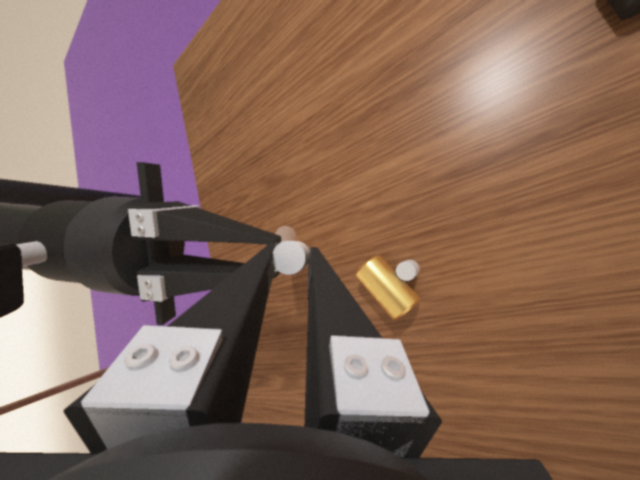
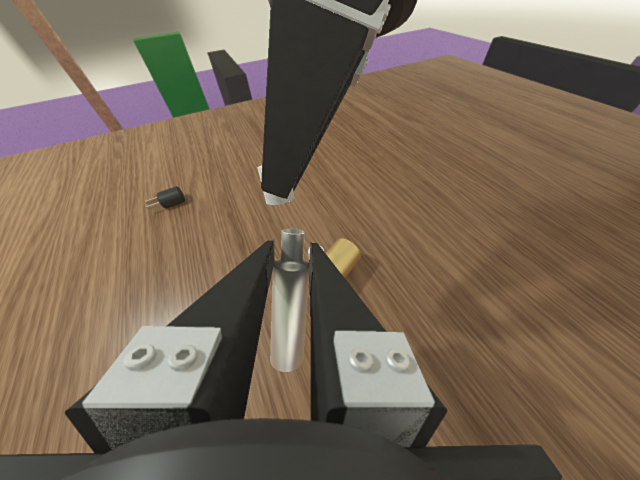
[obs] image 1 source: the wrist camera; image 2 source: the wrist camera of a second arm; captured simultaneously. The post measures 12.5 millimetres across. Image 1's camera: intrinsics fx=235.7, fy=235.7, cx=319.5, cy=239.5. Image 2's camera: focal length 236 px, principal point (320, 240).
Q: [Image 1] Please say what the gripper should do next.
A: Tilt the gripped part's rear end 13° right and 10° to the far side, pivoting on its leading end. Move the gripped part 11.3 mm left and 11.9 mm to the far side. Then slide it straight on.
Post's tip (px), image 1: (275, 262)
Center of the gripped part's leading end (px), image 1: (296, 255)
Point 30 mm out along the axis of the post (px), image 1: (268, 279)
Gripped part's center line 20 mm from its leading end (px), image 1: (288, 257)
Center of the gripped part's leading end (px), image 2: (280, 200)
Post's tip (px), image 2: (293, 231)
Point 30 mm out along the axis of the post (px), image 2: (296, 173)
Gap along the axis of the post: 14.3 mm
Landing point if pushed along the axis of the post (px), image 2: (279, 224)
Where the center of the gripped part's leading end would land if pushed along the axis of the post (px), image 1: (297, 249)

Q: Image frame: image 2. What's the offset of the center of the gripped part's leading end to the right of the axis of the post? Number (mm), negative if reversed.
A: -7.7

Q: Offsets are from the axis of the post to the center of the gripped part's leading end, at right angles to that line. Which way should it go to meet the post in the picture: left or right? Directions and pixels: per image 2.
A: Right

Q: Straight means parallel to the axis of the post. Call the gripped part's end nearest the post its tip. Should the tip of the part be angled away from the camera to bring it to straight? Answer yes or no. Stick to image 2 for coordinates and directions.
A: no

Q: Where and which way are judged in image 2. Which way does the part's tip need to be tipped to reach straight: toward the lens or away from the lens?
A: Toward the lens, by 9°.
